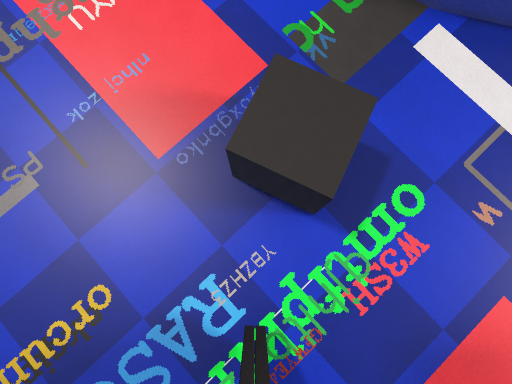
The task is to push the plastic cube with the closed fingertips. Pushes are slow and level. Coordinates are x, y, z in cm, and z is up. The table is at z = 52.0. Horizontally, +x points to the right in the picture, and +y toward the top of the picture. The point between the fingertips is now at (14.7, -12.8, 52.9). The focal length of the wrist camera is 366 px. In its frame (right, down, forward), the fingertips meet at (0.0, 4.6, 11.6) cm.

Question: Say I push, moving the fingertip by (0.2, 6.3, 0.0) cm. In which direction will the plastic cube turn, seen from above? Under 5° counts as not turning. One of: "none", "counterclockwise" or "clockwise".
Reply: clockwise

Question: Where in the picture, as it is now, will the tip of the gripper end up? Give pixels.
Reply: (261, 148)

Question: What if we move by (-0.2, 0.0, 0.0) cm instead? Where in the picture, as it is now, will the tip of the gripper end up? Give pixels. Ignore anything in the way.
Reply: (248, 337)
